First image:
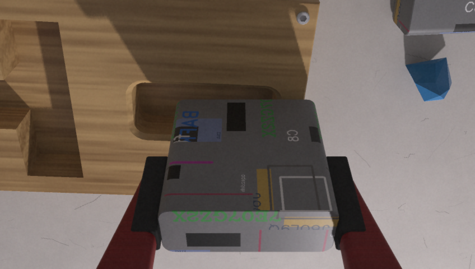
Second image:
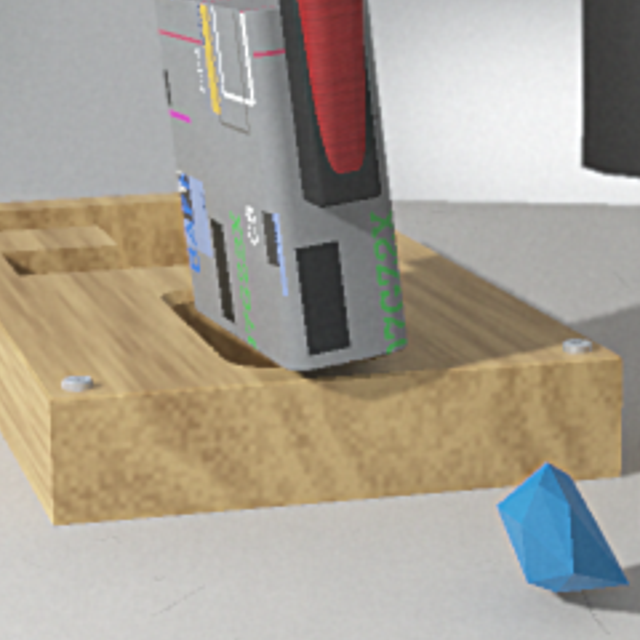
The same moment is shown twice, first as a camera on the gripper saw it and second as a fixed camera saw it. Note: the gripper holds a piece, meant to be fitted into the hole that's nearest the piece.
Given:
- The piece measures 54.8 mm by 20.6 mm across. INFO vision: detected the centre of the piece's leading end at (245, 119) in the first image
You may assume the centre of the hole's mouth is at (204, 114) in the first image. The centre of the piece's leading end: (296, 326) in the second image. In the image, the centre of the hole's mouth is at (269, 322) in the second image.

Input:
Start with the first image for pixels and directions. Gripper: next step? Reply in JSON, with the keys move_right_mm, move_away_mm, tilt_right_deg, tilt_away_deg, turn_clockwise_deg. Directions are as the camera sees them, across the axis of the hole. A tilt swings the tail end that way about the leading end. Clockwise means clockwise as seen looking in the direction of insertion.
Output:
{"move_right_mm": -16.8, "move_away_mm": -0.5, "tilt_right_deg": 1, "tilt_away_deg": -7, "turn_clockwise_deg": 3}

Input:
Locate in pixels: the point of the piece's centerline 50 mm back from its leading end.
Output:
(247, 216)

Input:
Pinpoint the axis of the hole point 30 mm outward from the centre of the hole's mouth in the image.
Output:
(200, 158)

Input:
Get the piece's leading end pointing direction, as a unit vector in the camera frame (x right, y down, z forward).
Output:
[0.00, -0.65, 0.76]

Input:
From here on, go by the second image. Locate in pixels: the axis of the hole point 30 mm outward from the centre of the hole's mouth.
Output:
(268, 151)

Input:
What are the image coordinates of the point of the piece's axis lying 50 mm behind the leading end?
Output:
(258, 29)

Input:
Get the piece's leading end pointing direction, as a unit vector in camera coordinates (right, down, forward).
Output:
[0.14, 0.97, 0.21]

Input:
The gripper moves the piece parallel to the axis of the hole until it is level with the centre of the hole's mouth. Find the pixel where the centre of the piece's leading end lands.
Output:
(296, 344)

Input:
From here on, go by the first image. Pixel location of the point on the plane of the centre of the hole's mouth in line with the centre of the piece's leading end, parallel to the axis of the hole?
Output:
(245, 115)

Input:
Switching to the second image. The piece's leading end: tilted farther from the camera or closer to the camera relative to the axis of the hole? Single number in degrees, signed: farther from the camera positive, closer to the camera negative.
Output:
1
